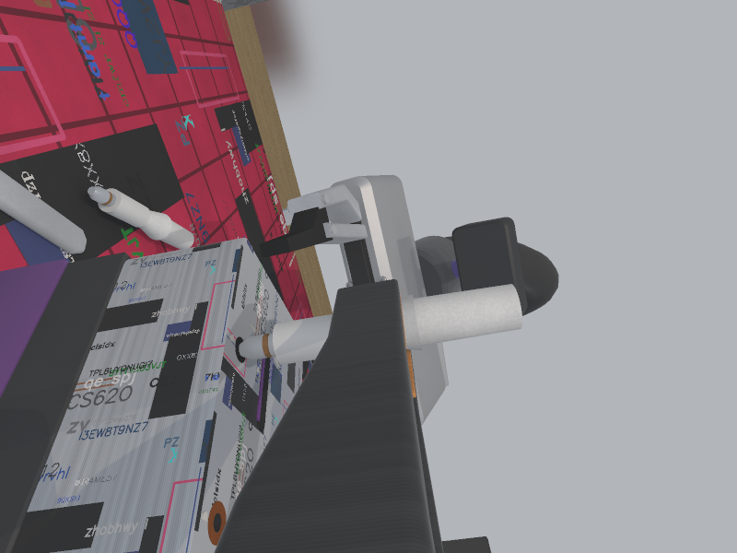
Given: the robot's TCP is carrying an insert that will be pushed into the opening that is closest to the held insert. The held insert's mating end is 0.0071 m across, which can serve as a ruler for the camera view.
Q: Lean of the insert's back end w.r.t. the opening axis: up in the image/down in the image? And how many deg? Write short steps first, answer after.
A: Tip at [241, 349]
50 mm back along its center line: [403, 324]
If it were straight, that would be at [403, 323]
The difference has a component of 1.0 px down in the image
At about 3.42 px/mm, that's 1.0 / 3.42 = 0.3 mm
Its back end leans asin(0.3 / 50) = 0° that way
Answer: 0°
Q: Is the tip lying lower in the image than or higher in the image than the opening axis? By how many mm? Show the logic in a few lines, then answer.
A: Tip at [241, 349], opening at [240, 349]
Gap along the axis ≈ 0.2 mm
Pushed straight in, it lands at [240, 349]
Its miss has a component of 0.2 px down in the image
Scale that way ≈ 3.3 px/mm
Offset = 0.2 / 3.3 = 0.1 mm
Answer: 0.1 mm lower
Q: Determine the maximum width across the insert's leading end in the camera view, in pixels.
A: 13
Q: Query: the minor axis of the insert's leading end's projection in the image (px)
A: 5
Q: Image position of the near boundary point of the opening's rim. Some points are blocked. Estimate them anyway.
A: [235, 350]
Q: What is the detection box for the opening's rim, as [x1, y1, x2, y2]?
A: [235, 337, 245, 362]
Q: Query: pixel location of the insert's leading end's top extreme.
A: [240, 343]
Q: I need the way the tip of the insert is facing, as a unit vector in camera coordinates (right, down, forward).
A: [-0.98, 0.17, 0.09]
